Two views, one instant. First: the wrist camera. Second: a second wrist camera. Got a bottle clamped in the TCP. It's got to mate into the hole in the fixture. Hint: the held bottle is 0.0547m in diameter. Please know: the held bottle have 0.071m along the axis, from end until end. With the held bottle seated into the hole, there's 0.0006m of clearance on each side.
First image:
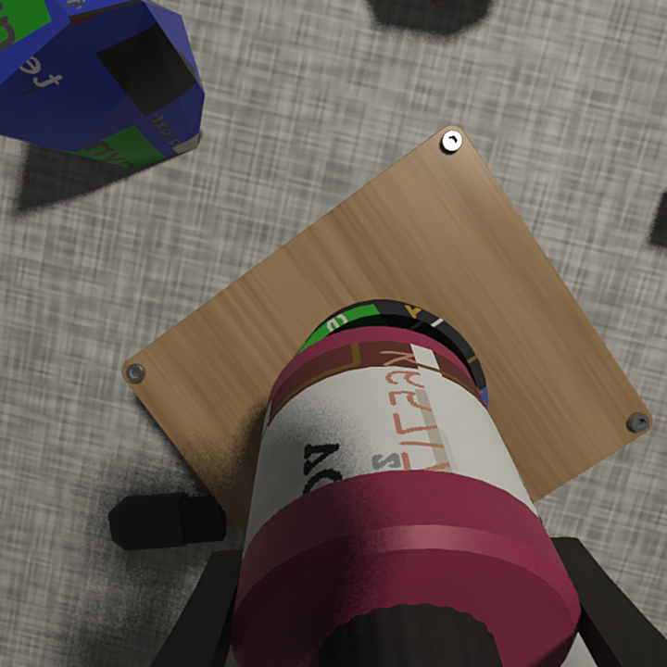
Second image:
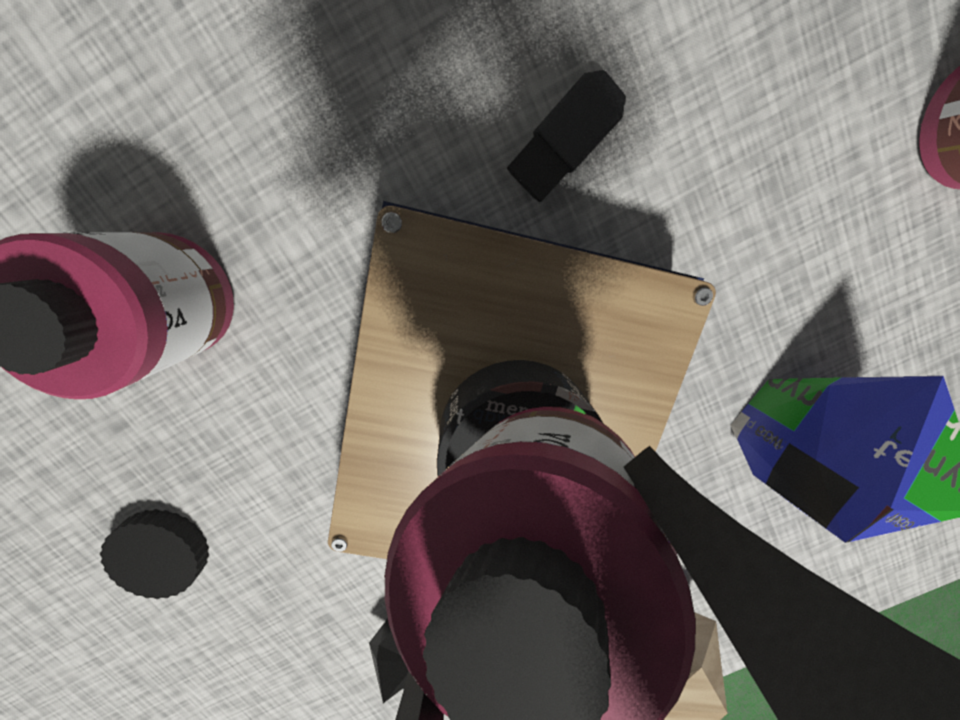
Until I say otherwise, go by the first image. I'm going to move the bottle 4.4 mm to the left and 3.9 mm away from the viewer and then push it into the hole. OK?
Not yet. That move goes the wrong way. Tilt the bottle's back end 22° toward the viewer, pivoting on its leading end. Shift the bottle 4.4 mm to the right and 3.9 mm away from the viewer. Then slide it straight in.
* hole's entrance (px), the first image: (385, 405)
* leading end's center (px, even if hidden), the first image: (371, 414)
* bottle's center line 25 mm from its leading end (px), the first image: (381, 486)
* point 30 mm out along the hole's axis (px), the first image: (394, 438)
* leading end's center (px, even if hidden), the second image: (552, 494)
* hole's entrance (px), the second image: (524, 465)
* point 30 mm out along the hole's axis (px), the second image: (540, 520)
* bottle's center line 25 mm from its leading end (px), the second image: (544, 529)
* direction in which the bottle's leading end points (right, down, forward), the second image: [0.25, -0.04, 0.97]
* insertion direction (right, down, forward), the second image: [-0.04, -0.29, 0.96]
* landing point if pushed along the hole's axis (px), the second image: (541, 461)
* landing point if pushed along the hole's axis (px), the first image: (368, 395)
